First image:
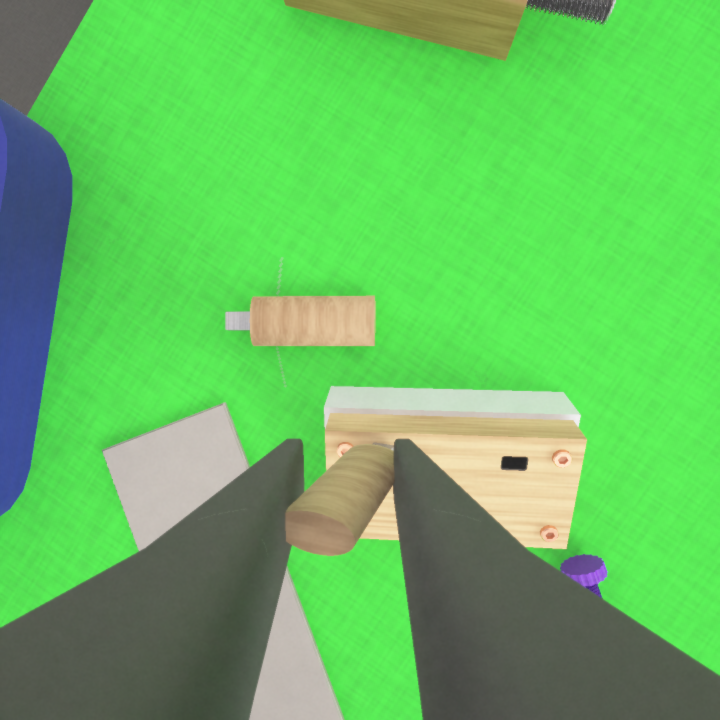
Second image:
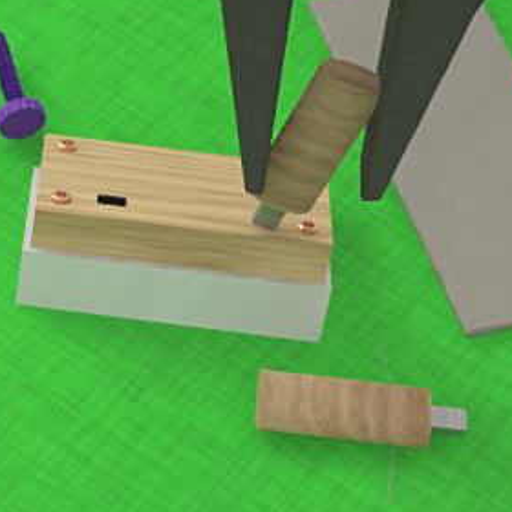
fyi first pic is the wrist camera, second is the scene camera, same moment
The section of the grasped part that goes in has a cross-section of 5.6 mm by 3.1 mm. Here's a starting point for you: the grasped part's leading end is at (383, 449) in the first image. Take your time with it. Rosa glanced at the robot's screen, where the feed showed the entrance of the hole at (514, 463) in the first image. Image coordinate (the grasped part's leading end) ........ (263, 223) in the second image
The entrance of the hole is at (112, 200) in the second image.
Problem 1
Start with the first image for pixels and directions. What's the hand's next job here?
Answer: Tilt the grasped part's rear end 11.0° right and 14.4° farther from the camera, pivoting on its tip. Move the grasped part 33 mm right and 11 mm farther from the camera. Then guide it straight in.
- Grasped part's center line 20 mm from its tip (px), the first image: (359, 477)
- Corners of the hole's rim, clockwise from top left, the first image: (502, 456), (527, 457), (525, 470), (501, 469)
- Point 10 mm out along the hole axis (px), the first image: (523, 486)
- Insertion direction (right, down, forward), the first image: [0.09, -0.36, 0.93]
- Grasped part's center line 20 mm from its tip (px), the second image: (301, 161)
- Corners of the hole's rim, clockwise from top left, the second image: (98, 194), (126, 198), (125, 206), (97, 203)
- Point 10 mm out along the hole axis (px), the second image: (118, 162)
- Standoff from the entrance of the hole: 1 mm
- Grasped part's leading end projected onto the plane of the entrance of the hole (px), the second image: (262, 227)
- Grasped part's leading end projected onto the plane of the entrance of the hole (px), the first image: (383, 447)
